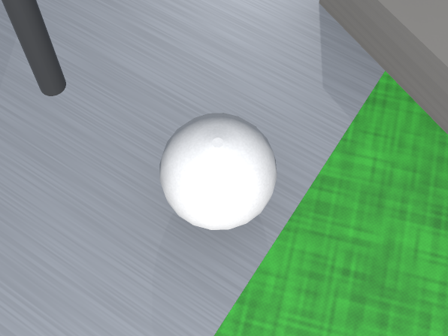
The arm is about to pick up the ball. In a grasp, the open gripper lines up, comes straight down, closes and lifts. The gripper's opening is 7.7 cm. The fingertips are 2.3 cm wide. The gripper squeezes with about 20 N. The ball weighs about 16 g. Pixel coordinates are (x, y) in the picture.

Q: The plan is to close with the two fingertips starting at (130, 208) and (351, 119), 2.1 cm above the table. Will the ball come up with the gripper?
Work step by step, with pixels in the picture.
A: Way in: clear.
The fingers overlap it by 1.6 cm from their tips.
Width at the pads: 3.5 cm
Once gripped, the pads press on it about 10° from head-on.
Weight: about 16 g
Center of mass: (218, 171), 0.2 cm horizontally from the middle of where it's gripped
The pads can hold that.
Answer: Yes.
